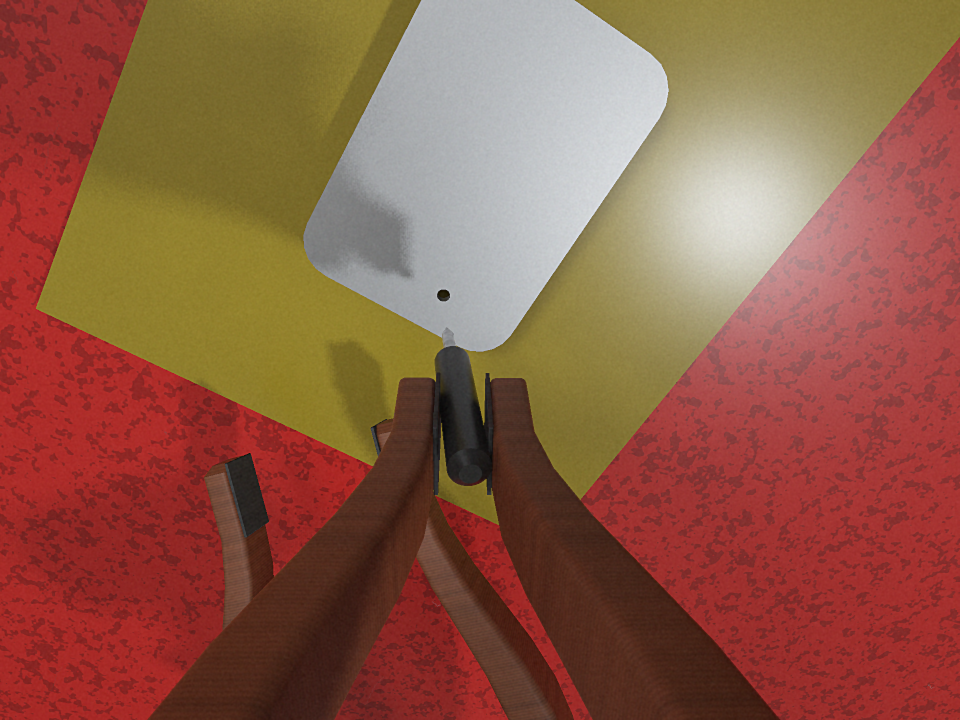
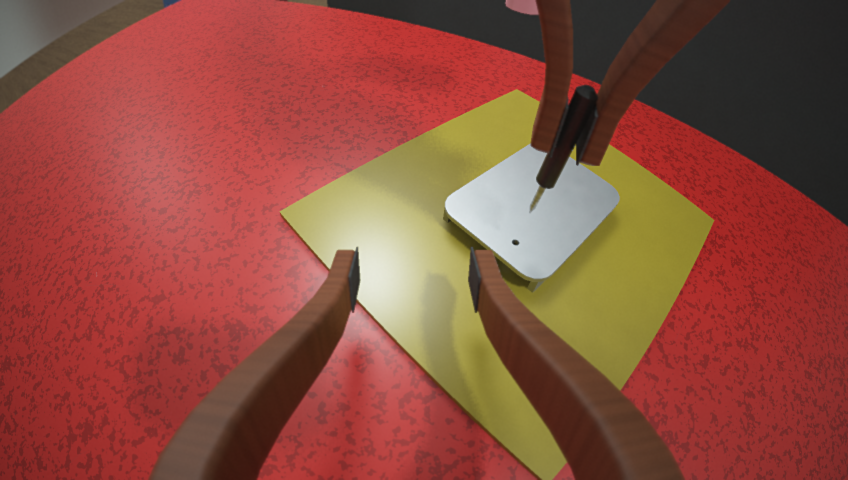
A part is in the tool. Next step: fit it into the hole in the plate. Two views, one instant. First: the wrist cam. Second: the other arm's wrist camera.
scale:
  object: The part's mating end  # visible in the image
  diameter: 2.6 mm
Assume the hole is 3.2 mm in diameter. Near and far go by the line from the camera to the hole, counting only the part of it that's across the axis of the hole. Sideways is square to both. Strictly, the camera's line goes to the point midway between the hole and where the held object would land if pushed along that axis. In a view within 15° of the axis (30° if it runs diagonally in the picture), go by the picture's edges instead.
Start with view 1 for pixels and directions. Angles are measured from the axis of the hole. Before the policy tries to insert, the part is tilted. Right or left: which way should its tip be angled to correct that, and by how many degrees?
Right, 5 degrees

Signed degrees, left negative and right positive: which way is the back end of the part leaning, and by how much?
+5°

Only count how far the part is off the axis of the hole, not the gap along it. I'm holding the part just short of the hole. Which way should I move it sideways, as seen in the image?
Left.

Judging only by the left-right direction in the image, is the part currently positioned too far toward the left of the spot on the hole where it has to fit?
No
